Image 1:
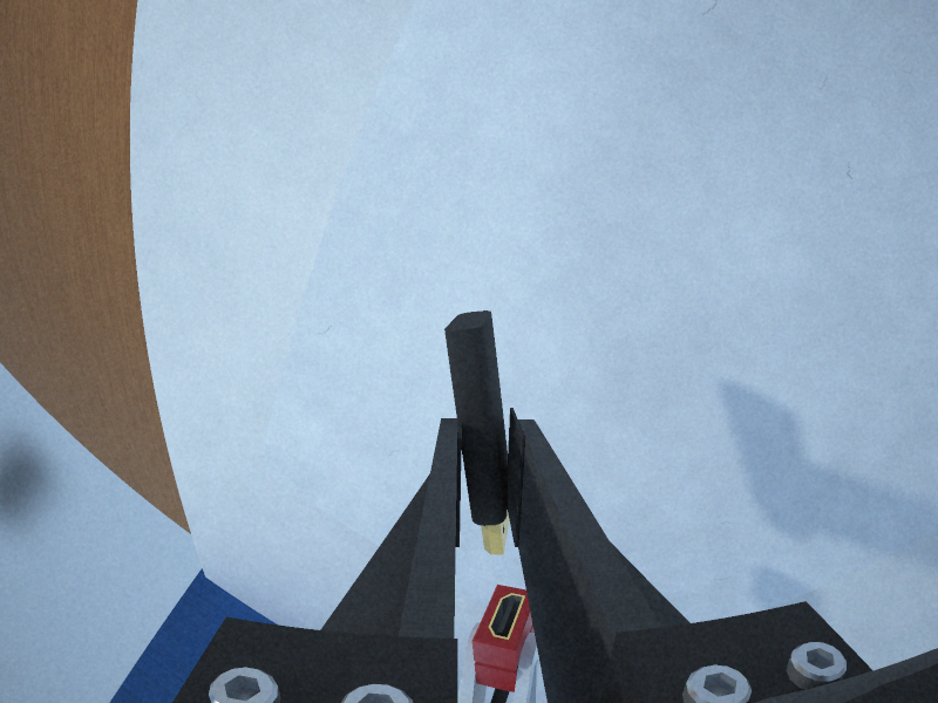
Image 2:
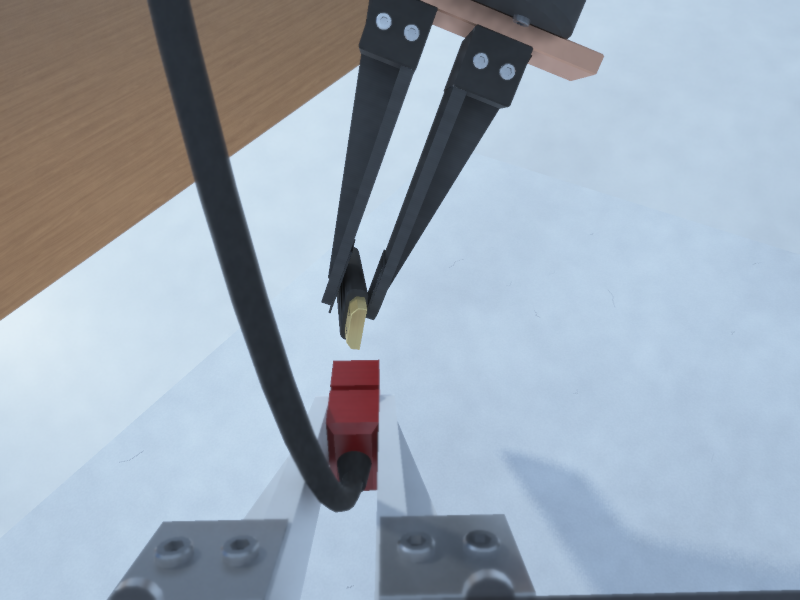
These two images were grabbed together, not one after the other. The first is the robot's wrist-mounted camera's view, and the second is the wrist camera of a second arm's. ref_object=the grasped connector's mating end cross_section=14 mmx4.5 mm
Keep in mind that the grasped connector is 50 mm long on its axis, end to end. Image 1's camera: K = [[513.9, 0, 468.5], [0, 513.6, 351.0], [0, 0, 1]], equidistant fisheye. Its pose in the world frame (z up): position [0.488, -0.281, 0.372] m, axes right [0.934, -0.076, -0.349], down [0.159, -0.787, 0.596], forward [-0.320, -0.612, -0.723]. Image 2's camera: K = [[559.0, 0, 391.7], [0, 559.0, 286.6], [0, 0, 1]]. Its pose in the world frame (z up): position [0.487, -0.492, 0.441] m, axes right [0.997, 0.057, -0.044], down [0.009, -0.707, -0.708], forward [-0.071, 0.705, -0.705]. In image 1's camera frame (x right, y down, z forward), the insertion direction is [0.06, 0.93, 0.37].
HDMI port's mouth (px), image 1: (506, 614)
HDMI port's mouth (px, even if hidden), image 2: (358, 391)
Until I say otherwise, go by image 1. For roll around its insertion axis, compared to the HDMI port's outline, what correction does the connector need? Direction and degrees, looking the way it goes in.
Clockwise 11°
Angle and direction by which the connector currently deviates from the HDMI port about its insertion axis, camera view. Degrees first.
11° counterclockwise
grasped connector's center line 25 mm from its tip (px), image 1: (484, 439)
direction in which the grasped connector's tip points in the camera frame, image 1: [0.13, 0.96, 0.24]
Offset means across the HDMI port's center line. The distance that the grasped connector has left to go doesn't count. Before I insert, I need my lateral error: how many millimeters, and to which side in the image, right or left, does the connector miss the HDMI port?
2 mm, left
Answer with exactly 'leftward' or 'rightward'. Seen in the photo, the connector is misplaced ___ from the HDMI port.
leftward
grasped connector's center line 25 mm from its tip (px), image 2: (351, 295)
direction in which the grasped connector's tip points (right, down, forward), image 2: [0.13, 0.40, -0.91]
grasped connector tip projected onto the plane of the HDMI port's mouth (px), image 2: (351, 391)
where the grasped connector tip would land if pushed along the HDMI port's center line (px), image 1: (500, 614)
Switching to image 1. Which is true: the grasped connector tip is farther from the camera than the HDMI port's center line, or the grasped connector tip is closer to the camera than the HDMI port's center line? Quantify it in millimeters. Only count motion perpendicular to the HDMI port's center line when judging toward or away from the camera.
0 mm
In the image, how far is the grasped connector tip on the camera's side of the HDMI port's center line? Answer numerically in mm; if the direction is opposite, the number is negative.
0
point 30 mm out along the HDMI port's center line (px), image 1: (503, 533)
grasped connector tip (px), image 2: (356, 329)
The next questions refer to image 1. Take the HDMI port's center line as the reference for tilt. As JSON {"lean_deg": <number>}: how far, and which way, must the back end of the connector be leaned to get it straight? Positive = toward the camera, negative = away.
{"lean_deg": 8}
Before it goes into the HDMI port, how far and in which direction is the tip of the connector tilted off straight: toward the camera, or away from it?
8° toward the camera
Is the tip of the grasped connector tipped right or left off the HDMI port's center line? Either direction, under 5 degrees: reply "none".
none
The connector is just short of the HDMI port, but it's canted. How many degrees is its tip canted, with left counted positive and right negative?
-4°
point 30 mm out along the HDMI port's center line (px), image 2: (361, 327)
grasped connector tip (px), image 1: (497, 537)
